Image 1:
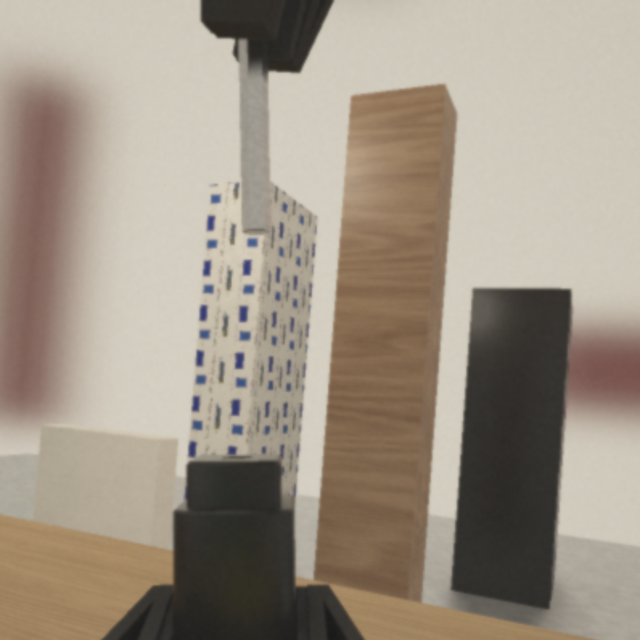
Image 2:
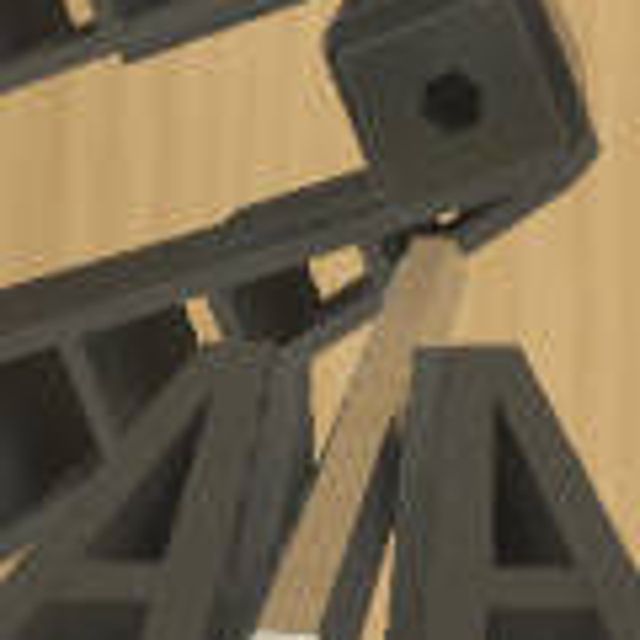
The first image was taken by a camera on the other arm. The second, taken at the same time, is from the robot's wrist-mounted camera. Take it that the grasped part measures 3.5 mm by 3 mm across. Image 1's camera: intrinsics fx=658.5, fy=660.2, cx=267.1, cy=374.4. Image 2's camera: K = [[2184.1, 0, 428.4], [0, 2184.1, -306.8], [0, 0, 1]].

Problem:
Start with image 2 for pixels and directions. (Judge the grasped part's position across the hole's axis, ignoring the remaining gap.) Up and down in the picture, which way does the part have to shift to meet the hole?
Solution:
Up
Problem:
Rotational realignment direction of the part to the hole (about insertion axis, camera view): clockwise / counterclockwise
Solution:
counterclockwise
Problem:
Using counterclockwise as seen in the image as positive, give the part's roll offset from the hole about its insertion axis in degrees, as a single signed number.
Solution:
-21
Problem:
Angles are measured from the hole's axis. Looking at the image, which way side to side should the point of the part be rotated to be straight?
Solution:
Left
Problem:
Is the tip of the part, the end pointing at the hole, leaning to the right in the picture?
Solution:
Yes
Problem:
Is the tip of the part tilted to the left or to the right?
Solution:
The tip is tilted to the right.
